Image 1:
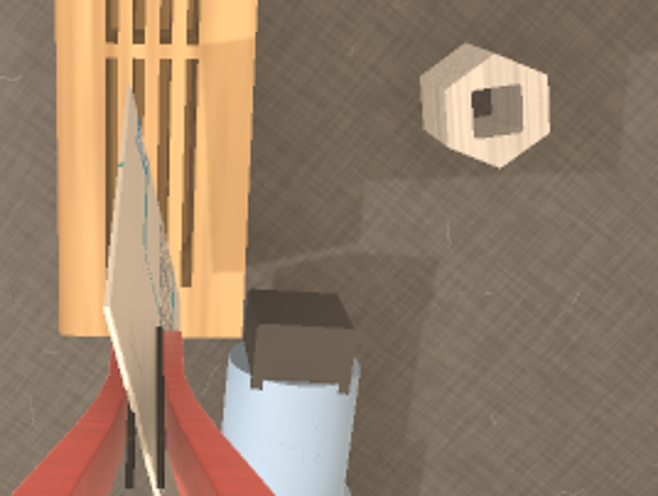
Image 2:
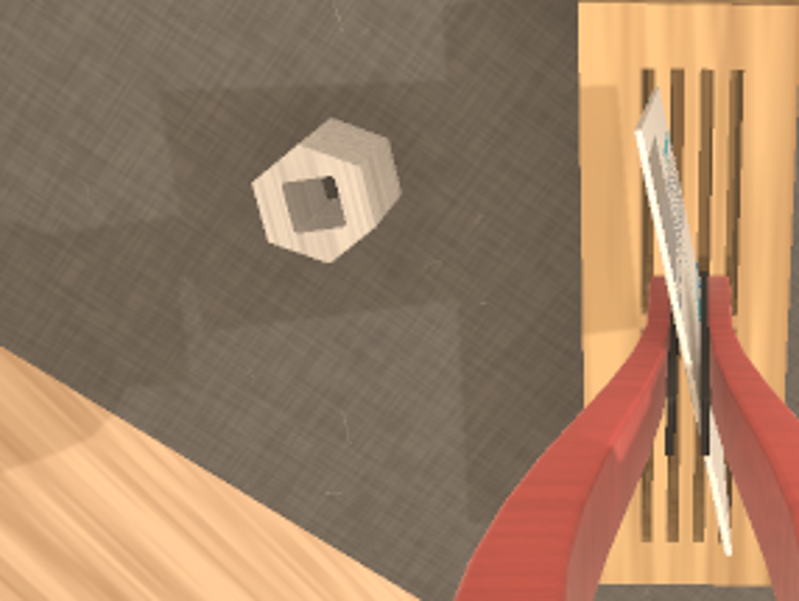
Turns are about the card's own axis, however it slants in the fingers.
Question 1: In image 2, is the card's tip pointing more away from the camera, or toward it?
Away

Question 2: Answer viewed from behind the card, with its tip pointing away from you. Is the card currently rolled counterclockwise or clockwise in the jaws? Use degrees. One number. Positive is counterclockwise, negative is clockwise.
13

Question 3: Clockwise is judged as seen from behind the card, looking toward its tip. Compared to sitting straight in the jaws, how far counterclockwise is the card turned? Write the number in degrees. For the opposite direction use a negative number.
13

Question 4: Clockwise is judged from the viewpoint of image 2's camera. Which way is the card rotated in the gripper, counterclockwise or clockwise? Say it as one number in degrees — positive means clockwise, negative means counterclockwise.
-13
